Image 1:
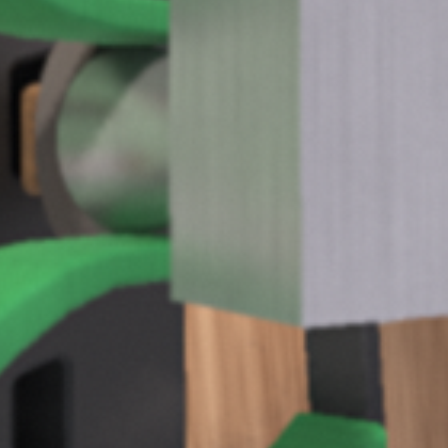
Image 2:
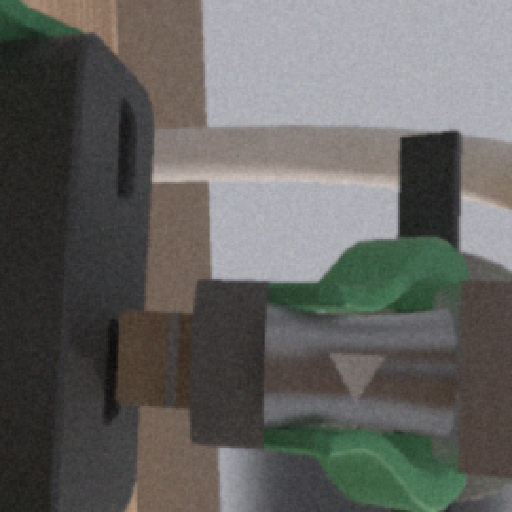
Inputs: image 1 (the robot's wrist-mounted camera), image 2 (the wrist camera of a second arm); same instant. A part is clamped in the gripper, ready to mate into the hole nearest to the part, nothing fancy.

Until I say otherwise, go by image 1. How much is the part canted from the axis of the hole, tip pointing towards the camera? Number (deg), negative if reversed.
-6.2
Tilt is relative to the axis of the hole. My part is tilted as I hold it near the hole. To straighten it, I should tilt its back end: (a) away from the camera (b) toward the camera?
a
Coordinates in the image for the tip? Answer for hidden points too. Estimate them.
(45, 140)
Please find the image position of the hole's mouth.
(40, 119)
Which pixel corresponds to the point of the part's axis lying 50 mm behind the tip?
(251, 139)
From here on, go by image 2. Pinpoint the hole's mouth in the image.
(115, 371)
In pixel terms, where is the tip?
(121, 356)
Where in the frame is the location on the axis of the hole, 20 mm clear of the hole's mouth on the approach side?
(223, 378)
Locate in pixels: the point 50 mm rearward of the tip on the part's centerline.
(416, 373)
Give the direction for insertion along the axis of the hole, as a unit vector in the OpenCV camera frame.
[-0.93, -0.03, 0.36]
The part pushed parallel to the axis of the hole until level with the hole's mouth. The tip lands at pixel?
(115, 356)
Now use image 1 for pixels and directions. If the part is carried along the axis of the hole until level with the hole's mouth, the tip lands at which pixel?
(41, 140)
